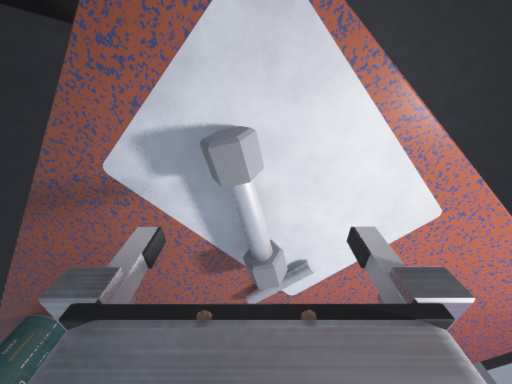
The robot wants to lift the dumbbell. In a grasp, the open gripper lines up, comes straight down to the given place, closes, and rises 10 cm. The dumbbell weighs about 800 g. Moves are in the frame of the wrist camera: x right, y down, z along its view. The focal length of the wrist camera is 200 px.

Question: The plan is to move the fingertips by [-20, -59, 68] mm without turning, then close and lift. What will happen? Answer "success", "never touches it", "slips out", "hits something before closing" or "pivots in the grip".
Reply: pivots in the grip
